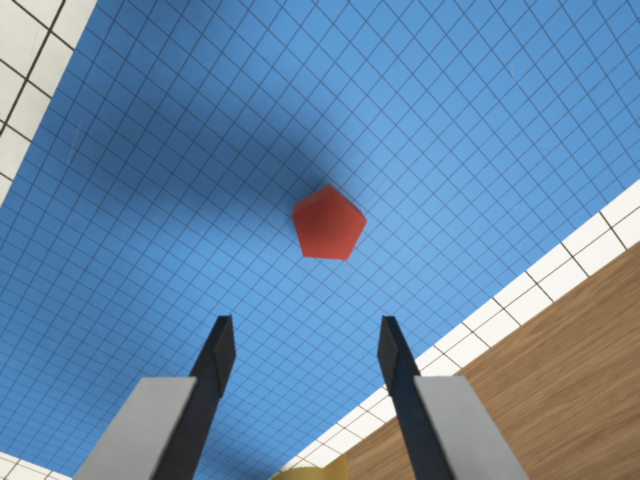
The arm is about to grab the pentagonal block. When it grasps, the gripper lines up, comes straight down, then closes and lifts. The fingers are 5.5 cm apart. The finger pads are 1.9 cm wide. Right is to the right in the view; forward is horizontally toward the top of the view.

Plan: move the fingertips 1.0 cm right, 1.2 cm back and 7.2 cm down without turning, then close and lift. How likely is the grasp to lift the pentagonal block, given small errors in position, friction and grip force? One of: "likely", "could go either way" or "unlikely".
unlikely

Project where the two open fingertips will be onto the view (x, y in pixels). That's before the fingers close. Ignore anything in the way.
(280, 272) and (366, 273)

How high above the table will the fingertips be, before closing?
1.6 cm

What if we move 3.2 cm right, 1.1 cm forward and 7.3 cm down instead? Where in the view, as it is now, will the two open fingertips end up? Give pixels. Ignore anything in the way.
(316, 237) and (404, 238)

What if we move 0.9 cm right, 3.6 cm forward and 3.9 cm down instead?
(267, 214) and (384, 216)

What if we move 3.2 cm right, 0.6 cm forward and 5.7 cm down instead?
(316, 257) and (411, 258)

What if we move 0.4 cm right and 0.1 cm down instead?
(244, 335) and (388, 335)

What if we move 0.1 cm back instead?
(234, 338) and (378, 338)

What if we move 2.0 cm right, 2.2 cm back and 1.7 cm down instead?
(292, 347) and (409, 347)

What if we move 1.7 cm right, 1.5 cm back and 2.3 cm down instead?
(287, 325) and (400, 325)

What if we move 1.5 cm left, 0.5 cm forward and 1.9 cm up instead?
(165, 365) and (345, 364)
